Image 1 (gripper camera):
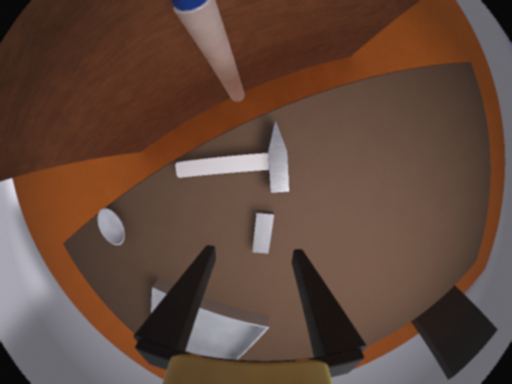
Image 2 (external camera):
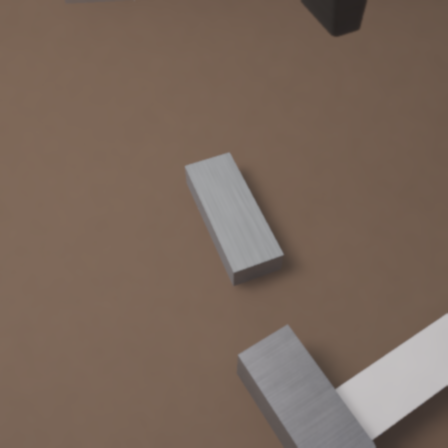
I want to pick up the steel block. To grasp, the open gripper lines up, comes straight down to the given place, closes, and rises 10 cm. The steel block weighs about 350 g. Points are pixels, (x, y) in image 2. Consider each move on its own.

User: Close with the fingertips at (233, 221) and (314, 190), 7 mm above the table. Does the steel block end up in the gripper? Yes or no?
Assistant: No

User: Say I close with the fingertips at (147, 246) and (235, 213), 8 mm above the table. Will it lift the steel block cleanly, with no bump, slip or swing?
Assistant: No.

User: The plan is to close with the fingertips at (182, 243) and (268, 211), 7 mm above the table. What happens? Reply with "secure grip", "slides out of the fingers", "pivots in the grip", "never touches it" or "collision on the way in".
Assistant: secure grip
